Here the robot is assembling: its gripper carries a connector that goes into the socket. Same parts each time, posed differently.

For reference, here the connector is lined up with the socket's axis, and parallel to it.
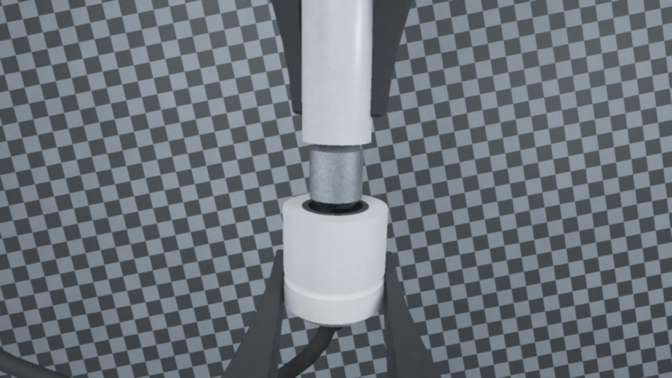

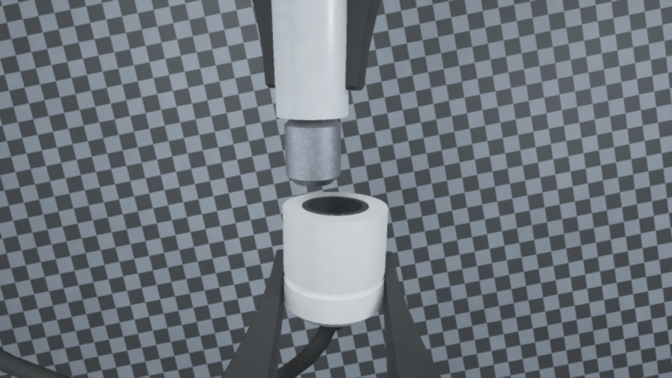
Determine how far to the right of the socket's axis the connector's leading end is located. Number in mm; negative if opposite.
-5
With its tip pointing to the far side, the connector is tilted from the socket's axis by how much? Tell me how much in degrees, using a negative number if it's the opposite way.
2
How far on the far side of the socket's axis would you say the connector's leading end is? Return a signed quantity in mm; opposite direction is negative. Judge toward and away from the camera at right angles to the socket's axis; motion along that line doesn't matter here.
-1
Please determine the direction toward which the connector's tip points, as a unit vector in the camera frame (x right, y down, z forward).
[0.00, 0.96, 0.28]

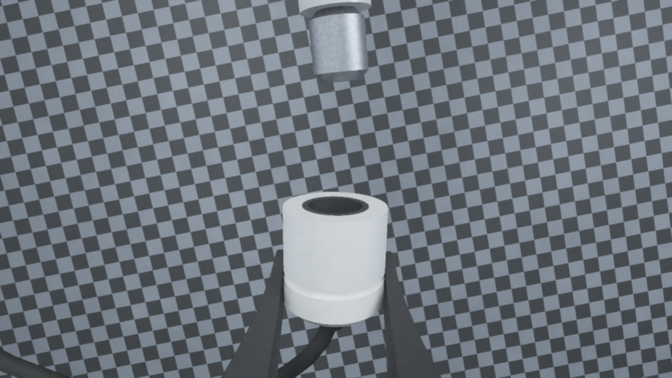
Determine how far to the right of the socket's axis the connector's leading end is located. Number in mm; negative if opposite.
1
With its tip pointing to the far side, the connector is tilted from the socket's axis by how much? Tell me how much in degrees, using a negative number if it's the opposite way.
0
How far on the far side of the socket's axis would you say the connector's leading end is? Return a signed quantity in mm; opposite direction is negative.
3
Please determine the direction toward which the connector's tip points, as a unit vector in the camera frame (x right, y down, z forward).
[0.10, 0.97, 0.24]

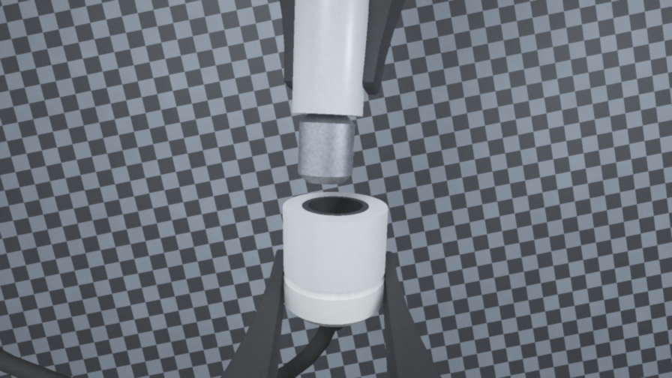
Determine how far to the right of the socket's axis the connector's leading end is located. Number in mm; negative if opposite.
-2
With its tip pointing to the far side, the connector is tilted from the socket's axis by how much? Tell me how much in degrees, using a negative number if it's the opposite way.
-5
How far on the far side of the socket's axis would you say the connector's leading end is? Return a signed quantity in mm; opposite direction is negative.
-2
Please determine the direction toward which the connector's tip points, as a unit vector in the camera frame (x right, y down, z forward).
[-0.04, 0.99, 0.16]

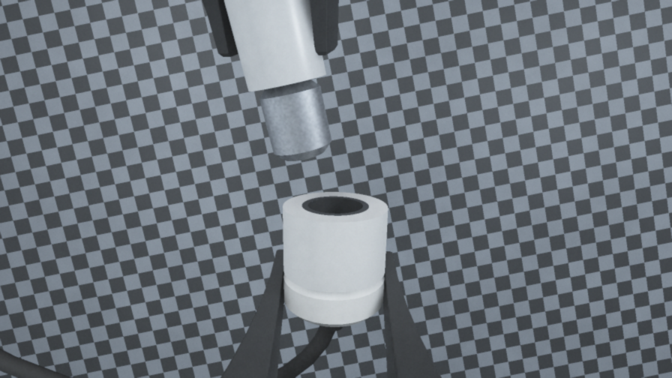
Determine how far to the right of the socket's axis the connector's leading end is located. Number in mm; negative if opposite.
-6
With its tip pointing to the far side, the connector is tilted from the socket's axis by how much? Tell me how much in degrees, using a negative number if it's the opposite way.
4
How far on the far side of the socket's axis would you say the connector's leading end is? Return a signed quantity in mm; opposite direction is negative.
-7
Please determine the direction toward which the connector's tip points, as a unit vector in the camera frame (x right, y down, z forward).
[0.20, 0.93, 0.32]

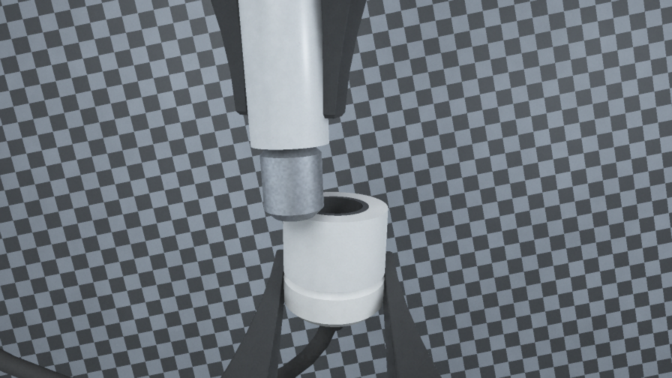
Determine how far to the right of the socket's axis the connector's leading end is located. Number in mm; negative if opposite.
-8
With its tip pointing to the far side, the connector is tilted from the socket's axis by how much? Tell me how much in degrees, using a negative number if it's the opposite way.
-1
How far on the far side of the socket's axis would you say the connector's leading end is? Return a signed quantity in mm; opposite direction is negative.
-10
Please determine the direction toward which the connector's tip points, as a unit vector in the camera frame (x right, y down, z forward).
[0.03, 0.97, 0.23]

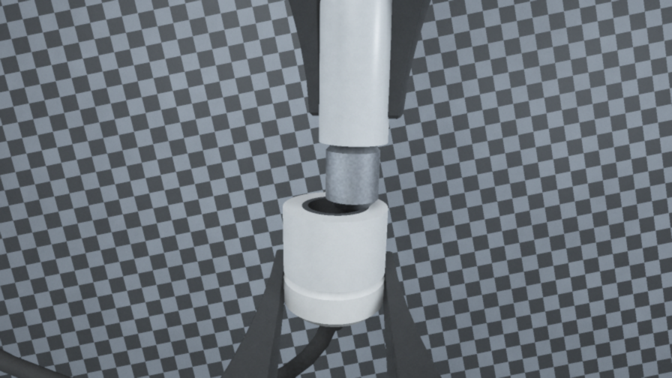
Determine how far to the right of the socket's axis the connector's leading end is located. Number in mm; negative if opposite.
4
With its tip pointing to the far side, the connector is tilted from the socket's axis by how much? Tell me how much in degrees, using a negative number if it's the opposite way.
0
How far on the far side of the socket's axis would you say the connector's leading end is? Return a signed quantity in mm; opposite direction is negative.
0
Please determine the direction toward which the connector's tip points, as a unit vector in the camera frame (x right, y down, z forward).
[-0.02, 0.97, 0.25]

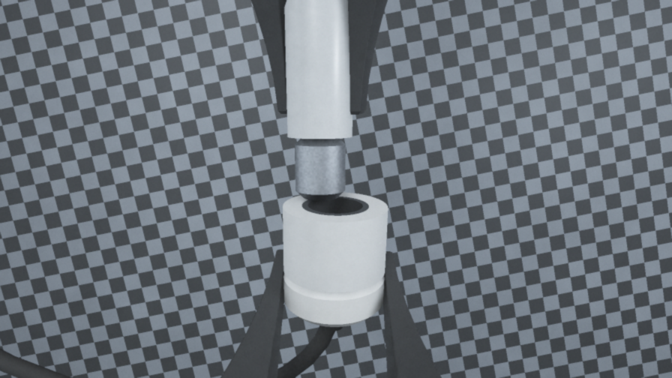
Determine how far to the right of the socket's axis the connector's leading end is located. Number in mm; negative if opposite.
-3
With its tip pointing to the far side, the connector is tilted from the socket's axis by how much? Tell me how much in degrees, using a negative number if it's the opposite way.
-3
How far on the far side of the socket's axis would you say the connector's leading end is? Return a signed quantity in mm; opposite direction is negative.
5
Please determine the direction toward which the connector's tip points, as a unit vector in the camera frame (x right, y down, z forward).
[0.00, 0.98, 0.19]
